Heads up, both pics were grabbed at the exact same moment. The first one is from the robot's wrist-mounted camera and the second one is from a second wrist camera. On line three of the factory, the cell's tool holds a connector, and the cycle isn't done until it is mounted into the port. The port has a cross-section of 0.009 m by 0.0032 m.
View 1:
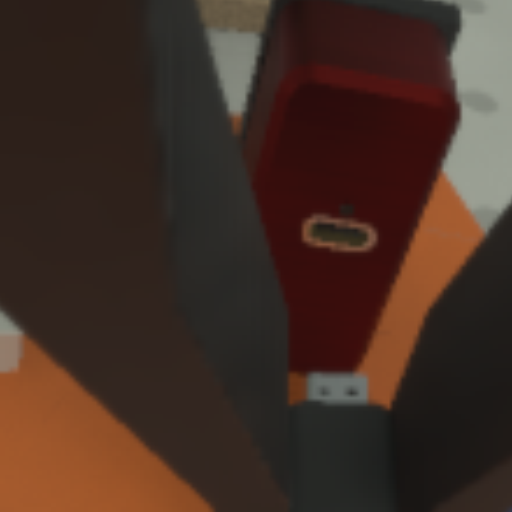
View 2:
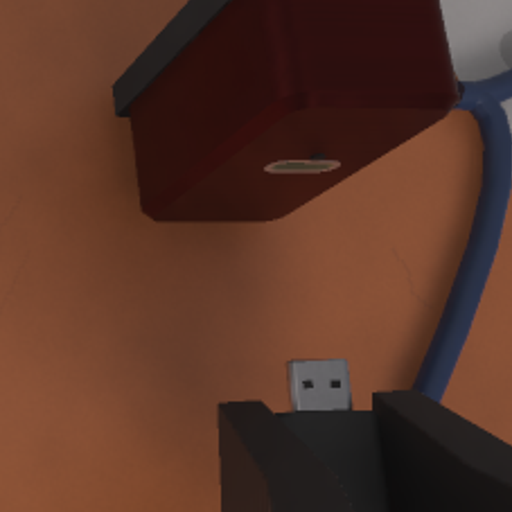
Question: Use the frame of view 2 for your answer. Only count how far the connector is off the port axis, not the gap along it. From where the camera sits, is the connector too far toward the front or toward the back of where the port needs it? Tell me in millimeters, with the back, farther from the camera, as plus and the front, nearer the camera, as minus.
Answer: +2 mm

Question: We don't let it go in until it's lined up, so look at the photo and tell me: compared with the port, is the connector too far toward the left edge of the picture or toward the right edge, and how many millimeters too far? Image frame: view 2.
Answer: Toward the left edge, 2 mm

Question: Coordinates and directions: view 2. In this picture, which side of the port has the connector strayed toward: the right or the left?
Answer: It has strayed toward the left.

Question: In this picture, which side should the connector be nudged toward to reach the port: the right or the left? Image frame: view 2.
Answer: It should be nudged toward the right.

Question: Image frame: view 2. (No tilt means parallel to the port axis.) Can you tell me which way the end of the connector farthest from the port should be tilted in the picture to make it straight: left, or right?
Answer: Right

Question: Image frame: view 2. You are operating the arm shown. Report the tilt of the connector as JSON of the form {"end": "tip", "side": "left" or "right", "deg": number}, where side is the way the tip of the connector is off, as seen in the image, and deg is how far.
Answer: {"end": "tip", "side": "right", "deg": 3}

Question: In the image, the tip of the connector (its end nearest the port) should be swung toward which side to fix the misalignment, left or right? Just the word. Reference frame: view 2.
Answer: left
